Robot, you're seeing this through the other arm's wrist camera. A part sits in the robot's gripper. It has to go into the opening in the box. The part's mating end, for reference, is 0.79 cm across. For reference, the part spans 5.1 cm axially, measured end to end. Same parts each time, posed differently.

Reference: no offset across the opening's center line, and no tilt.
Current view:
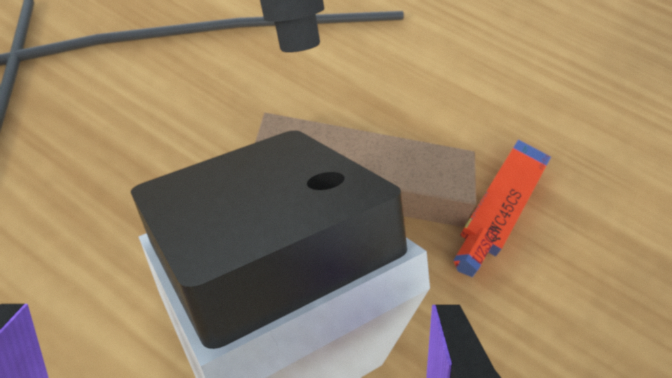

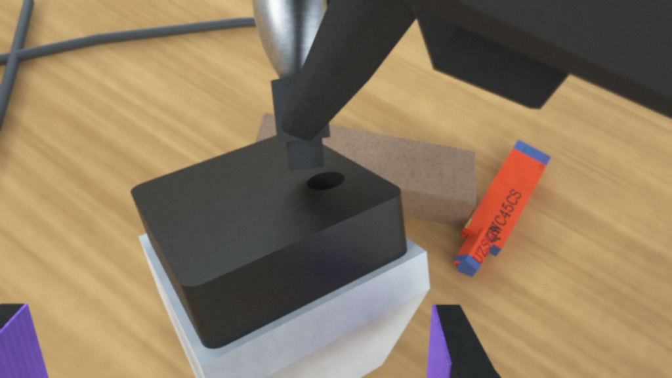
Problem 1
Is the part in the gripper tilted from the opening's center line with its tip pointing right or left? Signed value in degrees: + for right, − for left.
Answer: -5
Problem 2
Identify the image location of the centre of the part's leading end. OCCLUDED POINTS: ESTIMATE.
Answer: (306, 167)
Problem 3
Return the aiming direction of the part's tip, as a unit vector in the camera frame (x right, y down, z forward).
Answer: [0.10, 0.99, 0.13]

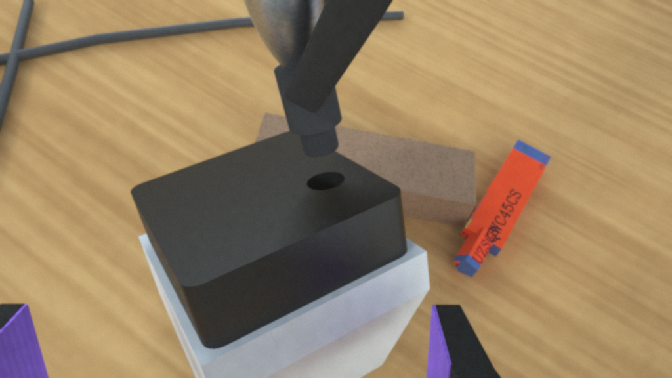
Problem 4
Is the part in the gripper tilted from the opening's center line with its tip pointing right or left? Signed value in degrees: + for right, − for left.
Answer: 3
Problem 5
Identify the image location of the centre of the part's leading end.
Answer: (321, 148)
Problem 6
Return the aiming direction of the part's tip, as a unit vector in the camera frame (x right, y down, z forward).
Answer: [0.20, 0.85, 0.49]

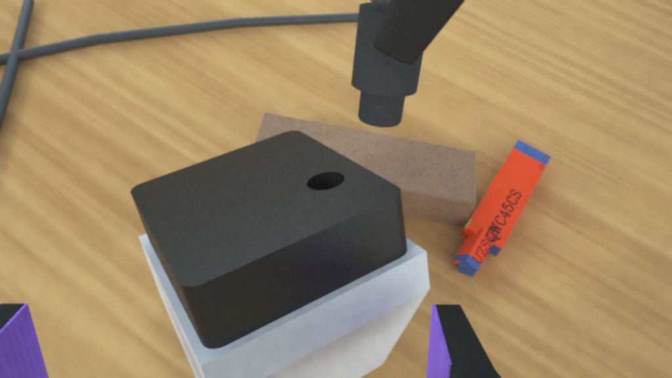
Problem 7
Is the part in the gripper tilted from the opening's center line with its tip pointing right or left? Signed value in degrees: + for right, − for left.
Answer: -14
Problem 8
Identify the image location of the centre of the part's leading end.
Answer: (379, 119)
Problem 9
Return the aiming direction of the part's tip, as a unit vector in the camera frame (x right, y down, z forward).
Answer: [-0.09, 0.88, 0.47]
